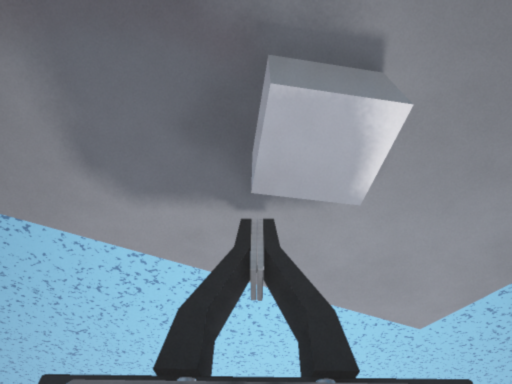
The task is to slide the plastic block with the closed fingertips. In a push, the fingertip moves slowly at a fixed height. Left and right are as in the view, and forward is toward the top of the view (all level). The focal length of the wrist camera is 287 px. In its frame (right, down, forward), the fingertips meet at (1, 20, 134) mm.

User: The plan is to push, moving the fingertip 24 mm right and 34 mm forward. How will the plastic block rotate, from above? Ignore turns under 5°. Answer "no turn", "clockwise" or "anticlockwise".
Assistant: anticlockwise

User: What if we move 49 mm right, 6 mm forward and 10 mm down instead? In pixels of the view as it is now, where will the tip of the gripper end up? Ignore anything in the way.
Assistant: (361, 212)

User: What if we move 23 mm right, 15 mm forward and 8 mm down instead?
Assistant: (309, 201)

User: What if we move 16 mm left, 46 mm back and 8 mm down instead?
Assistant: (230, 275)

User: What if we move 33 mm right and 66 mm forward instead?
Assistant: (363, 100)
